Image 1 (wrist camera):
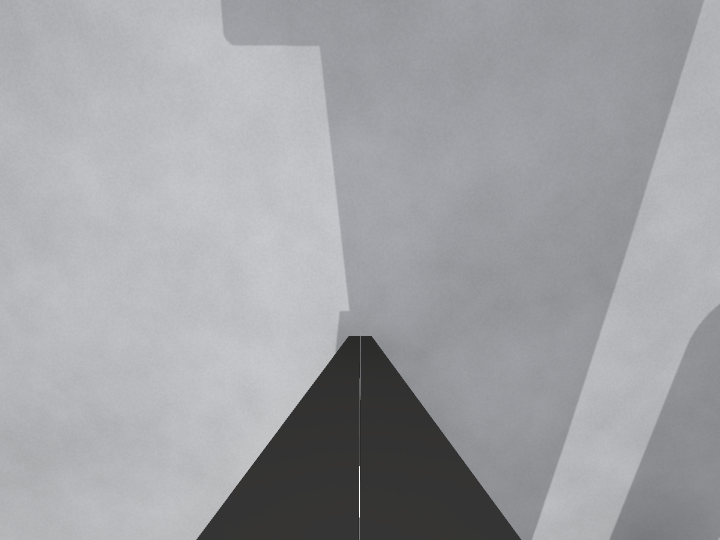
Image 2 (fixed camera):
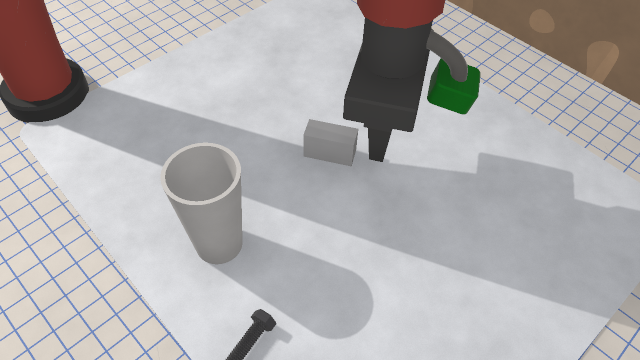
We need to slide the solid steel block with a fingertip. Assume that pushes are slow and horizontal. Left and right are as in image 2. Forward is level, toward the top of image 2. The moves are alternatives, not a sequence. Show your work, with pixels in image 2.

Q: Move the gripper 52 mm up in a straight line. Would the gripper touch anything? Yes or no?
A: Path of the gripper's tip: (376, 158) to (381, 123)
Height above the table: 8 mm to 59 mm
Nothing is in the way.
Answer: No

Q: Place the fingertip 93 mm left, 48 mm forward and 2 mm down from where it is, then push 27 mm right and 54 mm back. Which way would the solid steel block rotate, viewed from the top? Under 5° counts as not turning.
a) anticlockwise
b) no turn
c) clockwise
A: Center of mass: (330, 142)
Path: (288, 124) to (312, 163)
Looking along the push, its line passes 24 mm right of the center of mass.
Pushing on the right turns it counterclockwise.
Answer: a

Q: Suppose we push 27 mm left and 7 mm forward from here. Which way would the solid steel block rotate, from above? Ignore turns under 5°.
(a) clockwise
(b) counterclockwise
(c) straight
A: Center of mass: (330, 142)
Path: (376, 158) to (349, 153)
The line of the push goes through the center of mass.
That leaves almost no lever to turn it.
Answer: c

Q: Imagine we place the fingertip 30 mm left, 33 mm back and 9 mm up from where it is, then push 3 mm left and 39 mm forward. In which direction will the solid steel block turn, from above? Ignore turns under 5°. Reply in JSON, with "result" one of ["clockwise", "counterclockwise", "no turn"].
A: Center of mass: (330, 142)
Path: (349, 178) to (345, 148)
Looking along the push, its line passes 15 mm right of the center of mass.
Pushing on the right turns it counterclockwise.
Answer: {"result": "counterclockwise"}

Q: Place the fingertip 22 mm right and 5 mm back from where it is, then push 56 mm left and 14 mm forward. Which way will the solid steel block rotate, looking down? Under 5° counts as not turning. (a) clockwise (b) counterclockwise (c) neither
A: Center of mass: (330, 142)
Path: (397, 162) to (342, 151)
The line of the push goes through the center of mass.
That leaves almost no lever to turn it.
Answer: c
